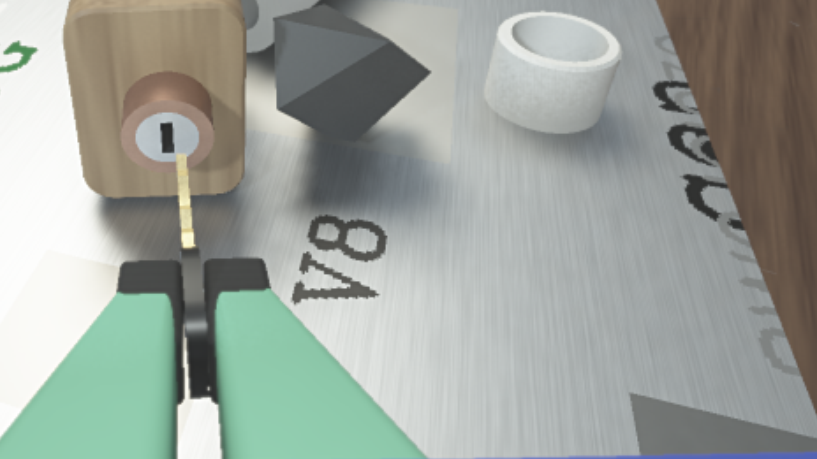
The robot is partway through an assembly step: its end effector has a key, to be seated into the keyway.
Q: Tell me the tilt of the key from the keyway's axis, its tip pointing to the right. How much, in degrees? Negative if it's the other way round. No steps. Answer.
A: -2

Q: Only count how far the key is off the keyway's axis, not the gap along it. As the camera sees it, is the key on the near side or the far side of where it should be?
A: the near side

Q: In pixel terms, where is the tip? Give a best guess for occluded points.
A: (181, 158)

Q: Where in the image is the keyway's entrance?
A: (167, 137)

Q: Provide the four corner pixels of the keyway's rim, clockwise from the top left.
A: (160, 122), (172, 122), (174, 152), (162, 152)

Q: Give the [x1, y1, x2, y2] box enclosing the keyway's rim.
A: [160, 122, 174, 152]

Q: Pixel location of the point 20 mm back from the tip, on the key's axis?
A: (187, 233)

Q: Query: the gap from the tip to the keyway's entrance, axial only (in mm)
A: 10

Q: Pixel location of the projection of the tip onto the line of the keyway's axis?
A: (167, 170)

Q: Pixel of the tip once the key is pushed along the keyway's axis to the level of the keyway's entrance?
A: (180, 125)

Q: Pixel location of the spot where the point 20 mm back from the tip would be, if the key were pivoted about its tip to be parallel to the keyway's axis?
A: (182, 233)
